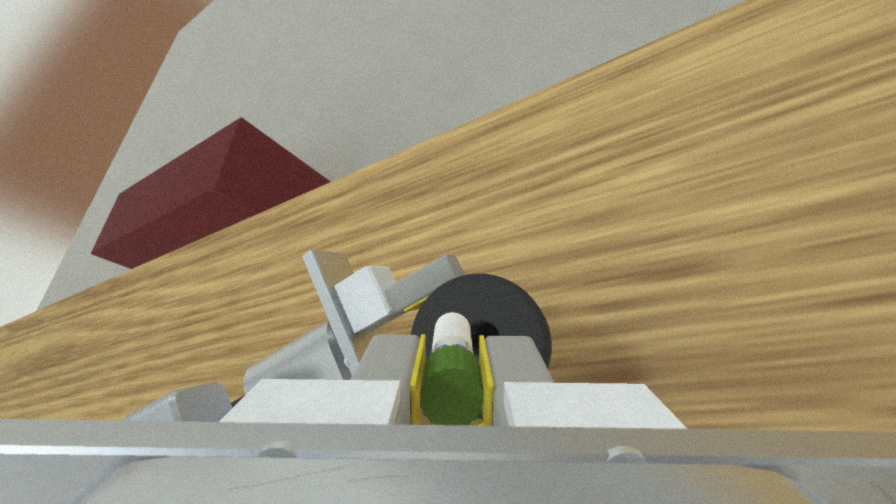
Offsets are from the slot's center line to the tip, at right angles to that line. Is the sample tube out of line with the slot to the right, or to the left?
left
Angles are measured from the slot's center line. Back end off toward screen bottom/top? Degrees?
Toward screen bottom, 19°
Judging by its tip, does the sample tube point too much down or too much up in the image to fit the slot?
up
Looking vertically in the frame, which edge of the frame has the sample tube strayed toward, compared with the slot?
The top edge
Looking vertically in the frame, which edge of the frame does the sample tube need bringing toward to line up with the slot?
The bottom edge
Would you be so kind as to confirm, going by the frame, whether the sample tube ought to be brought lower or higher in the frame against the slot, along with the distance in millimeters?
Lower, 2.7 mm
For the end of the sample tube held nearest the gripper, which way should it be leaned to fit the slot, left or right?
left
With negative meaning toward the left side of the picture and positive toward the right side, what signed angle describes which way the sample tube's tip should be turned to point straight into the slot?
+12°
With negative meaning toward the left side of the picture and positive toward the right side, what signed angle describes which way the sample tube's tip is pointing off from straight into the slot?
-12°
